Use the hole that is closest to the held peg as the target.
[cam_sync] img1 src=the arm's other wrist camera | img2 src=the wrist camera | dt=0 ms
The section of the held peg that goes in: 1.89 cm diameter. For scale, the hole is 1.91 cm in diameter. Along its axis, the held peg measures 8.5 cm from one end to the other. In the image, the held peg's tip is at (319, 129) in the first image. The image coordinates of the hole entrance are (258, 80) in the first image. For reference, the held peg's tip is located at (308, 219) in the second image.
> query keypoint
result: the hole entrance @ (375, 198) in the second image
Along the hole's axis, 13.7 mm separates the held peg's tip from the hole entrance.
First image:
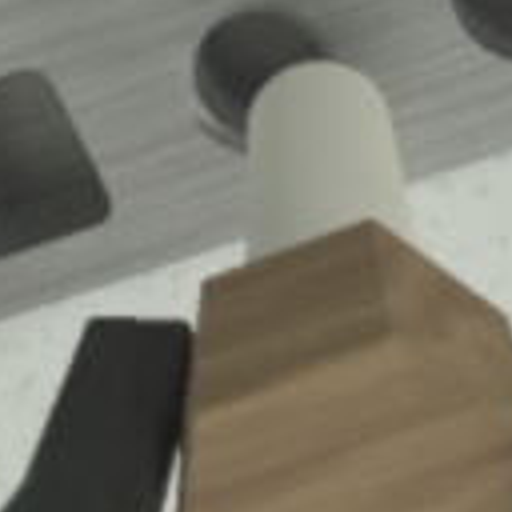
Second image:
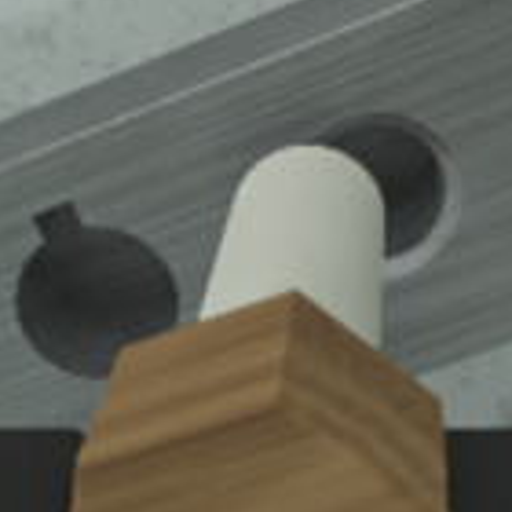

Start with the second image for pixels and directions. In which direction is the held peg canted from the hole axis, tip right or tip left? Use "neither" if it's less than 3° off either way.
Right
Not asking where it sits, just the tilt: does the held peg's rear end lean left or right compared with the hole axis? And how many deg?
Left, 5°
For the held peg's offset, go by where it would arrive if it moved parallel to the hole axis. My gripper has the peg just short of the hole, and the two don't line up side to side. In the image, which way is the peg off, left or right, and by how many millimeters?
Left, 8.9 mm
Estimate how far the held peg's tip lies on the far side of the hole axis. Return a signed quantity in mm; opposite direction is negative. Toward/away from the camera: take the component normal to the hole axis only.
-3.3
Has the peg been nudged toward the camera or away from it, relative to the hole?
Toward it
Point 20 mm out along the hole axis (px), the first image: (244, 132)
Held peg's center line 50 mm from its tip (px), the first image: (336, 307)
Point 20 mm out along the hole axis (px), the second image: (386, 250)
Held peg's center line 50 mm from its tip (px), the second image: (279, 392)
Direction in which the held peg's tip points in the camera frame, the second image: [0.09, -0.45, 0.89]
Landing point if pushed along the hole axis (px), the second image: (305, 185)
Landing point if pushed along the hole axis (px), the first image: (324, 93)
